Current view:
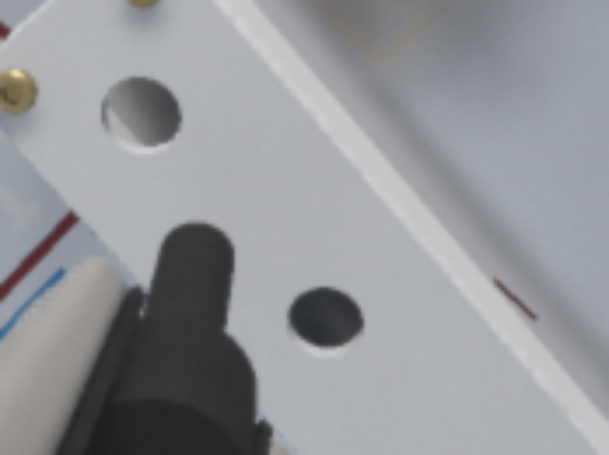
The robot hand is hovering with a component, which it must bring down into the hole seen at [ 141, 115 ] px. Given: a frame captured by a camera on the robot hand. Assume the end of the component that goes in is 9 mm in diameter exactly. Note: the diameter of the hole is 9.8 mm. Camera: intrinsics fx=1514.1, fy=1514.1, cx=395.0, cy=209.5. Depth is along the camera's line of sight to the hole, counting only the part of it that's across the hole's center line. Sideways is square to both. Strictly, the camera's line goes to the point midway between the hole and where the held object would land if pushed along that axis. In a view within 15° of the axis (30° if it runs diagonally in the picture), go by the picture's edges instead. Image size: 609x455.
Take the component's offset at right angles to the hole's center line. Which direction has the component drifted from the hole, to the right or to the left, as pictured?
It has drifted to the right.

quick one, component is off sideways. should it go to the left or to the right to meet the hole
to the left

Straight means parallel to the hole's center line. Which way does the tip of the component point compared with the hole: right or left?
Left

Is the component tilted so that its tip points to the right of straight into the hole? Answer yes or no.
no

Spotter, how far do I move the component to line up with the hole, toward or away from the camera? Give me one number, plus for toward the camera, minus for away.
+8.5 mm

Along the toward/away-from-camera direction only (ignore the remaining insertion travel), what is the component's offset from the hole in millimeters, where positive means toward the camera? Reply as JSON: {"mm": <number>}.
{"mm": -8.5}
